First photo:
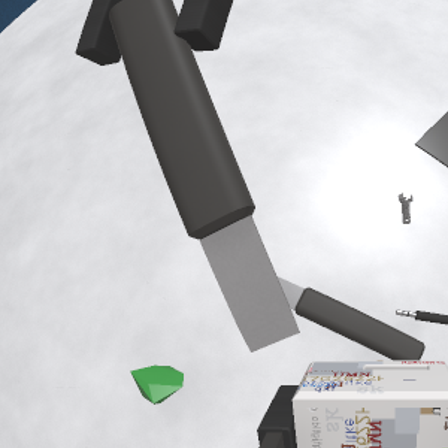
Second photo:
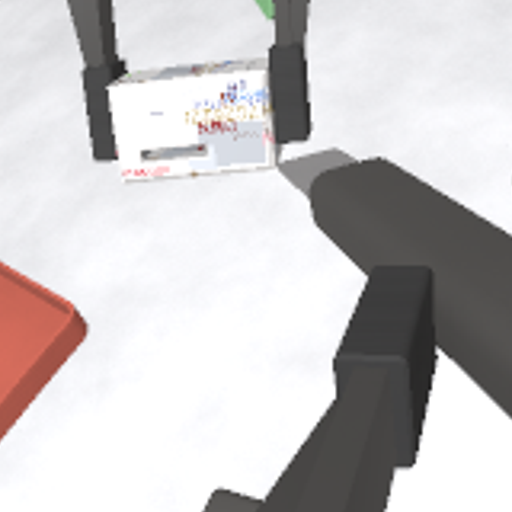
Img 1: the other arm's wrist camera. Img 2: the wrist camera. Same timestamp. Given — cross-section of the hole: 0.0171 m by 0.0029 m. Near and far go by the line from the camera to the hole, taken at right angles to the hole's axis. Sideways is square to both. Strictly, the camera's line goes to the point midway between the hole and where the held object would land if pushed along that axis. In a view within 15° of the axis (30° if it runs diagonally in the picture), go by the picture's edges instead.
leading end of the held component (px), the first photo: (275, 342)
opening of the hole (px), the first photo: (396, 366)
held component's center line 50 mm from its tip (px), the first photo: (204, 178)
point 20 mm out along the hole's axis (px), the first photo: (396, 293)
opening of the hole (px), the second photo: (173, 153)
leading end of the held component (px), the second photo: (305, 156)
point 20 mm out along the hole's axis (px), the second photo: (156, 177)
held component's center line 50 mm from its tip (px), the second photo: (379, 214)
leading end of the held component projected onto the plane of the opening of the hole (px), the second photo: (307, 149)
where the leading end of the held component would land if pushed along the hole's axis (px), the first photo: (277, 365)
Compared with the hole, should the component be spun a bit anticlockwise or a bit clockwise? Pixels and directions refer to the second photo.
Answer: clockwise
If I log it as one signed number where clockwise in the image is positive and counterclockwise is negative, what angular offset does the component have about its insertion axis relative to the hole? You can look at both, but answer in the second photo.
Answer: -5.0°
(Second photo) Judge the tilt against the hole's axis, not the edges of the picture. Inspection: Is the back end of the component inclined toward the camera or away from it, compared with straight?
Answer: The back end is inclined 11.5° toward the camera.
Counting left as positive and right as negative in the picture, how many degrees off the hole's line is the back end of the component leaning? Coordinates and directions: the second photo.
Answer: -15.5°
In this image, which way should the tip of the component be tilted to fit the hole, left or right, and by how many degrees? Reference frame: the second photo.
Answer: Right, 15.5 degrees
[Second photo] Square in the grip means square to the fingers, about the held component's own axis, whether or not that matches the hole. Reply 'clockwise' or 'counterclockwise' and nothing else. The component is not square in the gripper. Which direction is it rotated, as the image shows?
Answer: counterclockwise
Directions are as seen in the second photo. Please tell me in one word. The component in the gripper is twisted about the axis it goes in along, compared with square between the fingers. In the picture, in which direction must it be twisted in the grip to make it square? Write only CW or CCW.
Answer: CW
